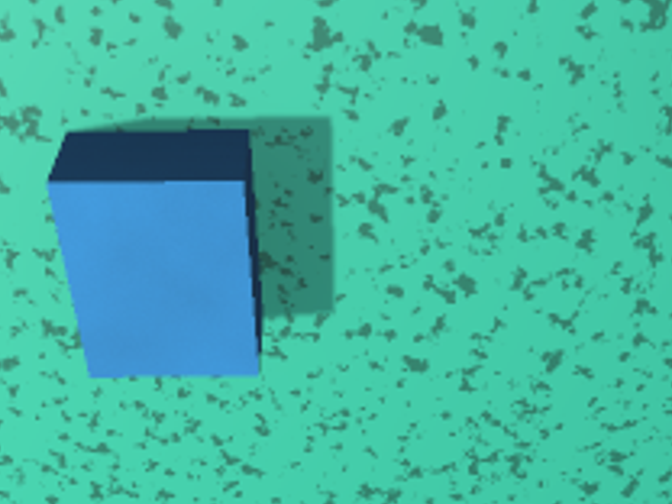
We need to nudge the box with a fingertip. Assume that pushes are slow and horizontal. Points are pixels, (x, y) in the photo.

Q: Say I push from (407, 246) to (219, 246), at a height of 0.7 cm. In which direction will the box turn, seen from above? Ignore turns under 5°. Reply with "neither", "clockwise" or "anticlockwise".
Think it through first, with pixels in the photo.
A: In the photo, it goes mostly left.
The center of mass is at (166, 258). Projected to the push's height, it's at (169, 243).
The push's line passes through the center of mass.
Pushing left, through the center of mass, slides it with almost no turn.
Answer: neither
